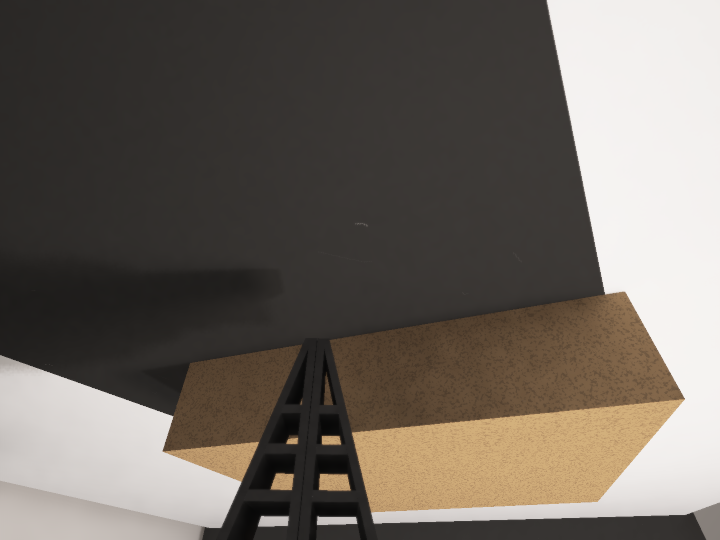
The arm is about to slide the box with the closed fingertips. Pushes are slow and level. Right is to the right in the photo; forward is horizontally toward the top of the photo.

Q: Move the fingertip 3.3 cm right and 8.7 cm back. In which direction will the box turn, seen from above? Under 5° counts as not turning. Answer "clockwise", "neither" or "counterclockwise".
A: neither

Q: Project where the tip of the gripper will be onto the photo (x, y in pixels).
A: [399, 434]

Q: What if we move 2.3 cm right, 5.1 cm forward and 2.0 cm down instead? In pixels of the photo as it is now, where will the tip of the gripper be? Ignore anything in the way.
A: [398, 181]

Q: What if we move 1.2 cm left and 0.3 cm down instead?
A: [282, 342]

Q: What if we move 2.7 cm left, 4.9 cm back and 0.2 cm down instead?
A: [265, 400]

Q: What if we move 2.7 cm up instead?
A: [311, 437]
